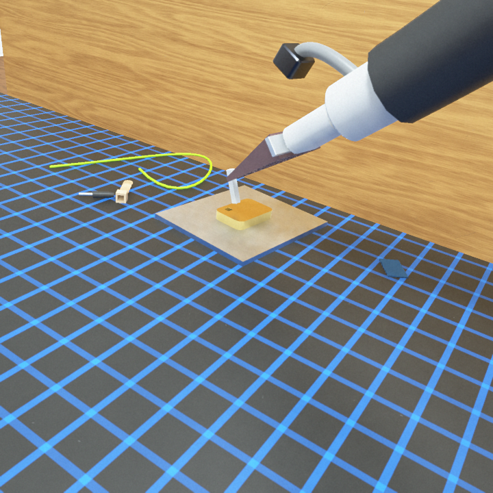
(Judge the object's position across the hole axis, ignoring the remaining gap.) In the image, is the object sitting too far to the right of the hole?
Yes
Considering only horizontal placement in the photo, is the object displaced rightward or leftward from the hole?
It's displaced rightward.
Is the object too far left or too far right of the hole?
right
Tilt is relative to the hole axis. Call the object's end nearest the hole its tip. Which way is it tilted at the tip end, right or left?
right
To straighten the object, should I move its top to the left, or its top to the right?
Top to the right
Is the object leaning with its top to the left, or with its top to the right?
Top to the left
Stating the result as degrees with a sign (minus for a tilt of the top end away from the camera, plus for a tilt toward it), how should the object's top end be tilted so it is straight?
+12°
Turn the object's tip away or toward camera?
away
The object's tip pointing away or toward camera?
toward
